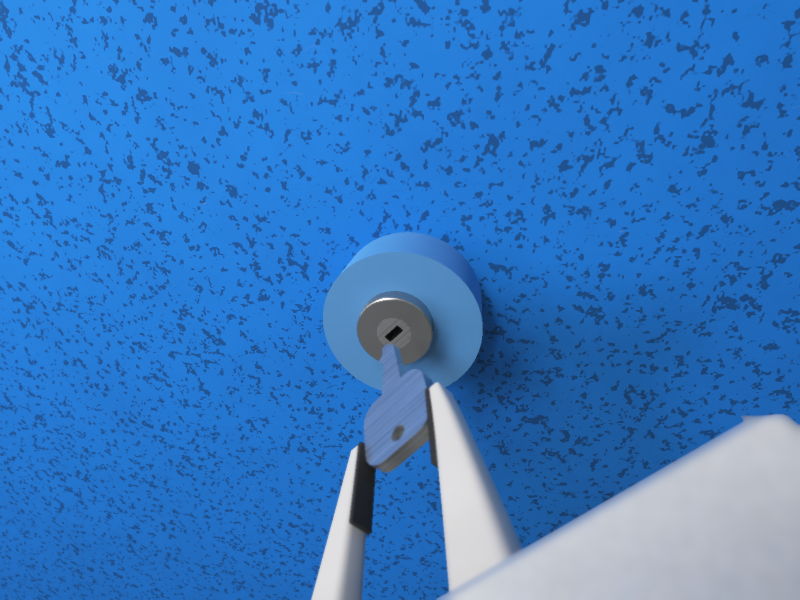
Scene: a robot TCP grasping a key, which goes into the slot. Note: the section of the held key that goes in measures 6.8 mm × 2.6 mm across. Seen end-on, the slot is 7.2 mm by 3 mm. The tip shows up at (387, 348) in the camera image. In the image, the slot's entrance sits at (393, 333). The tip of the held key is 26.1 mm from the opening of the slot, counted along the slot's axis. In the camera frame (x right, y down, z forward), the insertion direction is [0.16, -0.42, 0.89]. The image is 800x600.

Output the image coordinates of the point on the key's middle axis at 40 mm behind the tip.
(405, 447)
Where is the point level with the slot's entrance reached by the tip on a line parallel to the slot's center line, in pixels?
(400, 311)
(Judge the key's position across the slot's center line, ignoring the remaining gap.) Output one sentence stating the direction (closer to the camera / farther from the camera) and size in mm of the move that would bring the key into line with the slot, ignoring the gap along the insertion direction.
Move it 10 mm farther from the camera.
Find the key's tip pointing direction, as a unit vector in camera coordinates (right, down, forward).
[-0.12, -0.43, 0.89]
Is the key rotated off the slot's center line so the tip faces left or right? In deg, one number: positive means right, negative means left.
-15.8
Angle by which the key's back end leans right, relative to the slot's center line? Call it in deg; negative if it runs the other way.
15.8
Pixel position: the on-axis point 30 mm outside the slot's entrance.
(376, 381)
